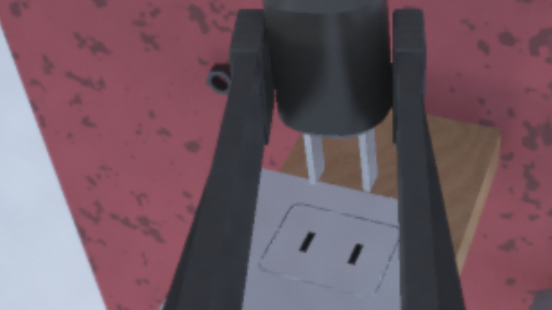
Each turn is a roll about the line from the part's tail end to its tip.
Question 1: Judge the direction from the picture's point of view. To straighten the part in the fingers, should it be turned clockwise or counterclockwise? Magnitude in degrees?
16° counterclockwise
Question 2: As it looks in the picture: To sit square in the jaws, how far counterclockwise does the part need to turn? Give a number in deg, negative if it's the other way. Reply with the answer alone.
16
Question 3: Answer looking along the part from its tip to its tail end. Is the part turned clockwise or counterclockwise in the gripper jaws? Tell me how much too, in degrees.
16° counterclockwise
